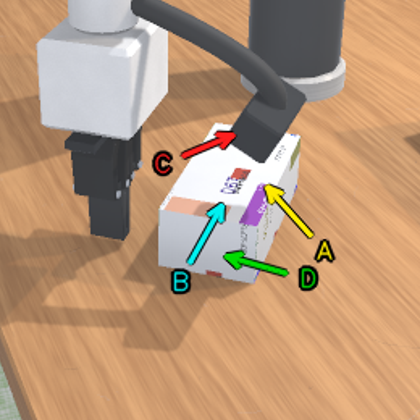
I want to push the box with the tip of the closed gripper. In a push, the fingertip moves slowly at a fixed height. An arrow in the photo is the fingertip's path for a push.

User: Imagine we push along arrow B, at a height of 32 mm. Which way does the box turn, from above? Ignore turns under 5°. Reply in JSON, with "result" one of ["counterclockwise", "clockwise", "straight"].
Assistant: {"result": "straight"}
